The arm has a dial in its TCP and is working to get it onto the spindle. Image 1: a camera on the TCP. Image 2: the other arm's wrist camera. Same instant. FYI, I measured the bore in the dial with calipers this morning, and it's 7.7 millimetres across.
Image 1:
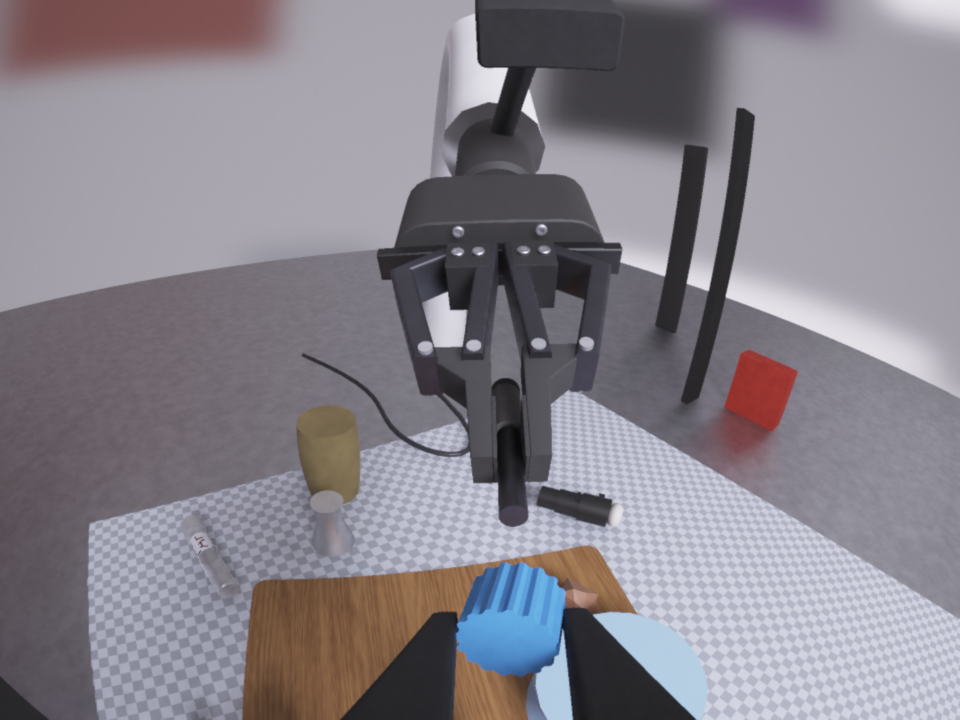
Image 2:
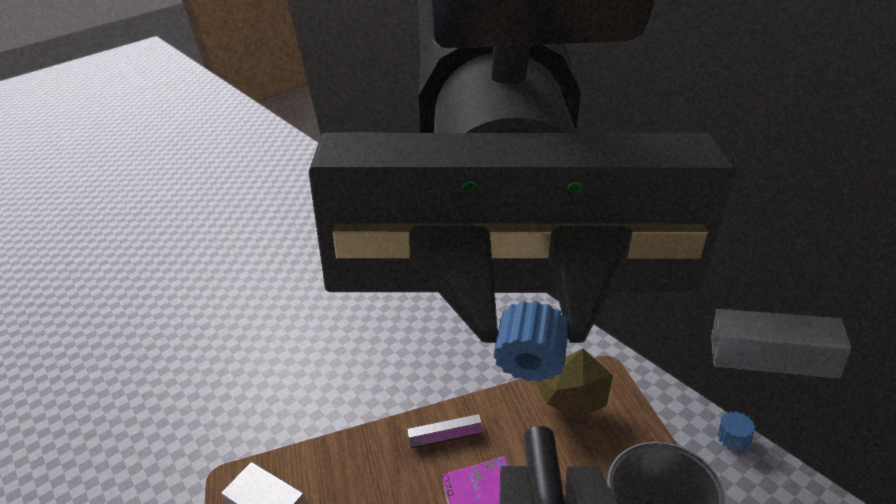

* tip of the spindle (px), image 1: [513, 516]
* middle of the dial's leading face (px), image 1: [518, 597]
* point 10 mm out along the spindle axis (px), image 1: [515, 546]
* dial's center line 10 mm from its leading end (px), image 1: [509, 632]
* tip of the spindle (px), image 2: [538, 435]
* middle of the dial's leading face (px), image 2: [528, 361]
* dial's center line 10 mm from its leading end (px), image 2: [533, 332]
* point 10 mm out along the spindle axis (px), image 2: [534, 404]
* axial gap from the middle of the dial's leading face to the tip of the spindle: 24.9 mm
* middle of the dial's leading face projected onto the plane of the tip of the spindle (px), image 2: [538, 435]
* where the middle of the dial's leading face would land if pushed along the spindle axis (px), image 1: [513, 516]
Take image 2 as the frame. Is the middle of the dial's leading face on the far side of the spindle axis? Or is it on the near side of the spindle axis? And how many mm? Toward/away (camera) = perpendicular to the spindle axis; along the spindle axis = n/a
near side, 0.1 mm
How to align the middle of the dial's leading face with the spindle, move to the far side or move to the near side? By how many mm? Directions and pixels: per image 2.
far side, 0.1 mm
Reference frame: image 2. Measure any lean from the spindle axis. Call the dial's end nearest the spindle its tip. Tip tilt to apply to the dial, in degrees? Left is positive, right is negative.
-13.8°
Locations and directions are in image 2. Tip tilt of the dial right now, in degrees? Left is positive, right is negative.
+13.8°
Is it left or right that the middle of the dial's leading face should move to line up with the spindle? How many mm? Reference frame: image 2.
0.0 mm
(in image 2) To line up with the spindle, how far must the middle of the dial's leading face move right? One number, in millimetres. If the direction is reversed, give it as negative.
0.0
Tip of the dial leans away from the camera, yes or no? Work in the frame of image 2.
Yes
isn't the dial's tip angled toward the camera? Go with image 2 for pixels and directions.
no
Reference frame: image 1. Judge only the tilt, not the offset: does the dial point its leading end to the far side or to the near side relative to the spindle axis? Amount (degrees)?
far side, 11.2°
